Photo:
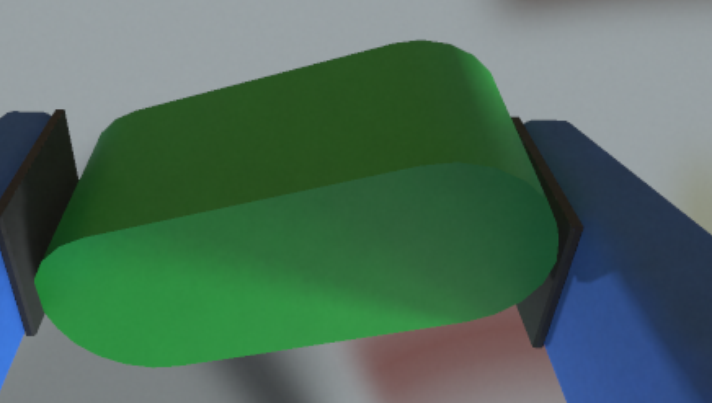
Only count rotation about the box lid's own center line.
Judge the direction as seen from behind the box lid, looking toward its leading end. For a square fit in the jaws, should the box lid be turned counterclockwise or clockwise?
clockwise
